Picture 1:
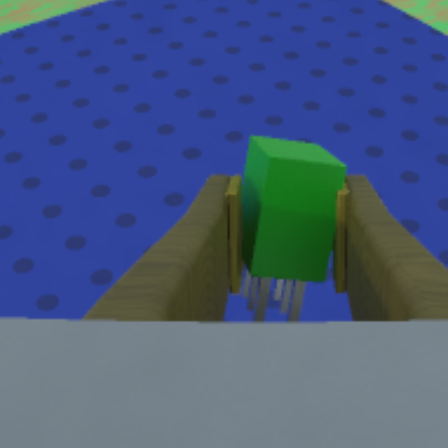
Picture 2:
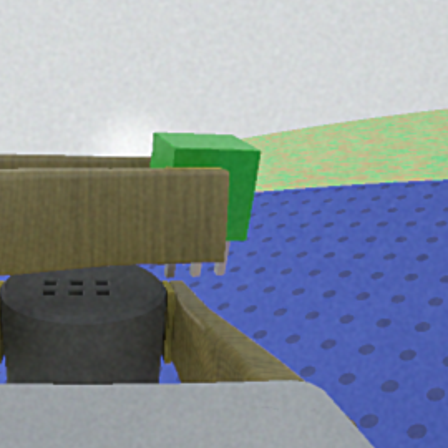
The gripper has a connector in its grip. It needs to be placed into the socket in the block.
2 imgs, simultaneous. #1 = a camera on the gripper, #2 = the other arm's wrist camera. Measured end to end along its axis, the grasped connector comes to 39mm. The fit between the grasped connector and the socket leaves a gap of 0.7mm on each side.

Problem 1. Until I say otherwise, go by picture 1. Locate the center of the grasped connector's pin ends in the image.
(268,309)

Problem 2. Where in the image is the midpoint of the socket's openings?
(253,407)

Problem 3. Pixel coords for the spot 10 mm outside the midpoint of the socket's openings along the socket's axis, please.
(254,363)

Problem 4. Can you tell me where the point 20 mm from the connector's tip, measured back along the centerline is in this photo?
(282,230)

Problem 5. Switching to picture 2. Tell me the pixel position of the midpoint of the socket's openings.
(76,287)

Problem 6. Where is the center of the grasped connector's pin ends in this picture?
(189,268)

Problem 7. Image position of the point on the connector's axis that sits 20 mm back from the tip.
(198,205)

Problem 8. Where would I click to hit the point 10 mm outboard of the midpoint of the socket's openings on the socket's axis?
(76,256)

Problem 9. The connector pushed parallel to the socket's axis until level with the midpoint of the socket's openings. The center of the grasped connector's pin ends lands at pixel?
(187,290)

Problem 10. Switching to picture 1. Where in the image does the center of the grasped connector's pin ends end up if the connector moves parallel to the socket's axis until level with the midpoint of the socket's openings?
(267,336)

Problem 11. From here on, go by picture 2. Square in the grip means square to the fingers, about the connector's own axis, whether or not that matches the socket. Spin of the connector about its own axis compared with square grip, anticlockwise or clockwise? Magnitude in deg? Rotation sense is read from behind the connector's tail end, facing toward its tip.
12 degrees anticlockwise

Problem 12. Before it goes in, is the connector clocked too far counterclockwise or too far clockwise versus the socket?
counterclockwise

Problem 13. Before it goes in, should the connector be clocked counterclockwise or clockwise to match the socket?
clockwise

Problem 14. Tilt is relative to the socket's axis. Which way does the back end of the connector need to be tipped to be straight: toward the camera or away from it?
The back end needs to be tipped away from the camera.

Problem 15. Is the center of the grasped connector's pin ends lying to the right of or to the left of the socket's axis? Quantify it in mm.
33.8 mm right

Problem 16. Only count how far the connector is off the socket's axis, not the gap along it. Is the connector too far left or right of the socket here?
right

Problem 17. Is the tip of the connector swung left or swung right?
It's swung left.

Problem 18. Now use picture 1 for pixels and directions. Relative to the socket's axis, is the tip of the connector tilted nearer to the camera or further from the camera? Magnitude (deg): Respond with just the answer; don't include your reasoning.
2 degrees nearer

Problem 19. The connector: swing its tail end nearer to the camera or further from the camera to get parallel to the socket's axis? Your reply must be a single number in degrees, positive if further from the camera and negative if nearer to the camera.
-2
